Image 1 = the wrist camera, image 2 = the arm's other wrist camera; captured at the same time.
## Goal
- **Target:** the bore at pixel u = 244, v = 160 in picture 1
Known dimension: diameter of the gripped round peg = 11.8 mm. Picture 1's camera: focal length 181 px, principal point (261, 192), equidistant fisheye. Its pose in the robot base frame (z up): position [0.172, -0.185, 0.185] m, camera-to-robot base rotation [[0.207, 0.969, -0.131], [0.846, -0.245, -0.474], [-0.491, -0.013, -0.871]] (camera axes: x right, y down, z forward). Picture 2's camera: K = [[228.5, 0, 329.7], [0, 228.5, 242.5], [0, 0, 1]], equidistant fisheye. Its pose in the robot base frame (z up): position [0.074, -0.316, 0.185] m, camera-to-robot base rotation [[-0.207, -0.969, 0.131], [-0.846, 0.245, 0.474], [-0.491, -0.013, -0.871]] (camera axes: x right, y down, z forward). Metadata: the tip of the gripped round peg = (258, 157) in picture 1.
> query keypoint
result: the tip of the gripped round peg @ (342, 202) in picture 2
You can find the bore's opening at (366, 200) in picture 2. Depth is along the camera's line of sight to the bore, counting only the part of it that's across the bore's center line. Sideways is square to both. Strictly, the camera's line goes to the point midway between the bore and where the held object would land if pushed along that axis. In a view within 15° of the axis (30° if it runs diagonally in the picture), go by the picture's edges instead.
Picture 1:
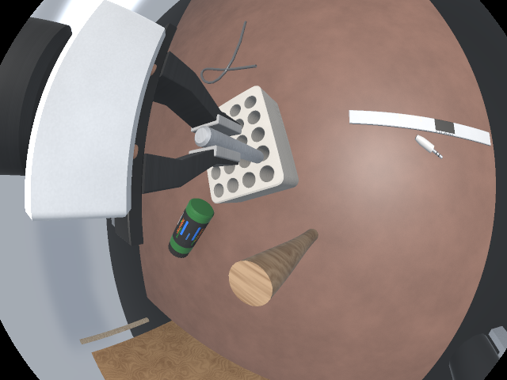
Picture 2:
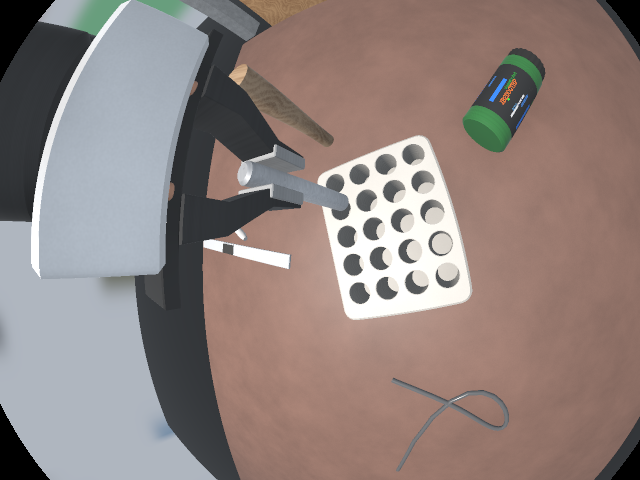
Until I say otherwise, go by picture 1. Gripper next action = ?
Swing the gripped round peg's back end 8° further from the camera, pivoting on its tip. Shift the gripped round peg 6.6 mm toward the bottom of the picture and 15.3 mm further from the camera. Then slide it straight in.
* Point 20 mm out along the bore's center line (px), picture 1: (231, 156)
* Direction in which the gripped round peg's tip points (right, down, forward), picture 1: [0.37, -0.02, 0.93]
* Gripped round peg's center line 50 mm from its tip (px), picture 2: (289, 185)
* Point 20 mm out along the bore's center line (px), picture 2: (354, 194)
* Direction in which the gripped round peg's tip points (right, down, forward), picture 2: [0.60, 0.05, 0.80]
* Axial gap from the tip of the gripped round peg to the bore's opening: 2.0 mm
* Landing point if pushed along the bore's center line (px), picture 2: (344, 203)
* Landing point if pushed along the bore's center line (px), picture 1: (259, 157)
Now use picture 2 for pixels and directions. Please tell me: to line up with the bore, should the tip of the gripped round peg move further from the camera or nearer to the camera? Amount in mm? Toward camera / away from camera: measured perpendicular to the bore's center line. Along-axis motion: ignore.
Nearer, 14.5 mm
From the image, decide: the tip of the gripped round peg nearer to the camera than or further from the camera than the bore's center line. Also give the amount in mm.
Further, 14.5 mm
